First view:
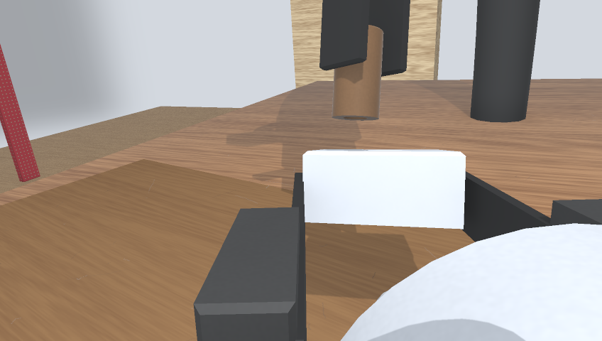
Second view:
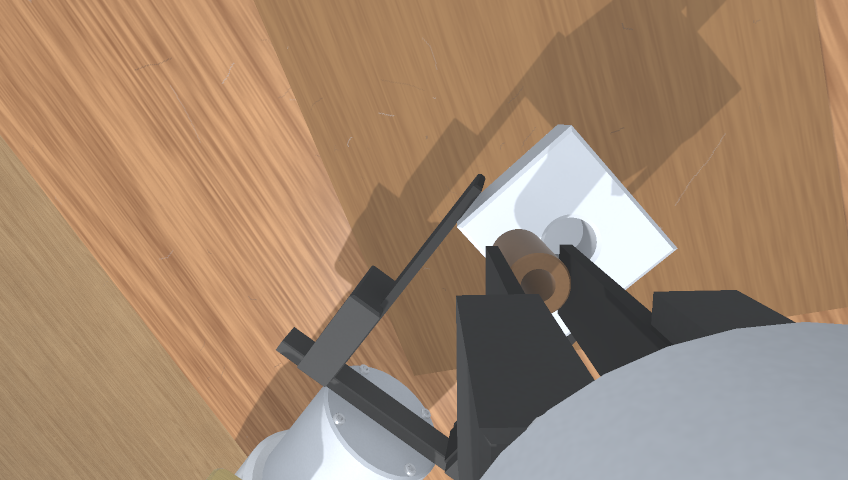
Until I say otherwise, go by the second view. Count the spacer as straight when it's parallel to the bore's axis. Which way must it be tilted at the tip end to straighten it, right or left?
right
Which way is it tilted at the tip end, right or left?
left
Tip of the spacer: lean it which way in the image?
Right
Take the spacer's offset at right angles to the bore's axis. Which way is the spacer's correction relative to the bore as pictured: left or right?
Right
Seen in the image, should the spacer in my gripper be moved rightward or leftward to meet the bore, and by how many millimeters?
Rightward, 18 mm
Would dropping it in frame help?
No
